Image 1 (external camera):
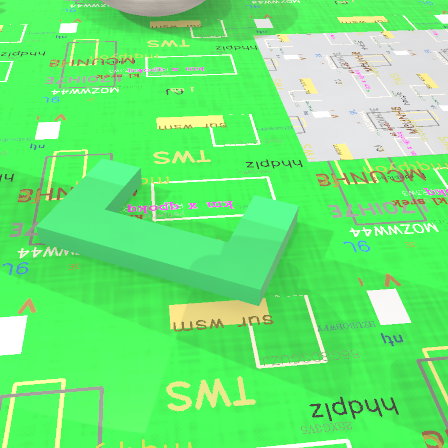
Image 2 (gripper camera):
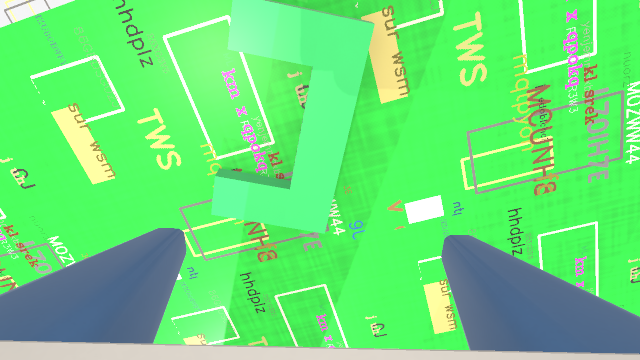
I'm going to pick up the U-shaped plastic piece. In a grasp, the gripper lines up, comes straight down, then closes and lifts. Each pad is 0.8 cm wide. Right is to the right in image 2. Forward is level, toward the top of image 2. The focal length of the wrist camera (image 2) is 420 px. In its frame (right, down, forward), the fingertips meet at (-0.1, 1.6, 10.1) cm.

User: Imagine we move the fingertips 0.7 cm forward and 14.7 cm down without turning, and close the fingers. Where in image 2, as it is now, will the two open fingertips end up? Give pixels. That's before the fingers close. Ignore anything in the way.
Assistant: (260, 79) and (374, 82)

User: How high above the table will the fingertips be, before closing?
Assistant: 0.4 cm

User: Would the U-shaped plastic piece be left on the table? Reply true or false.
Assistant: false
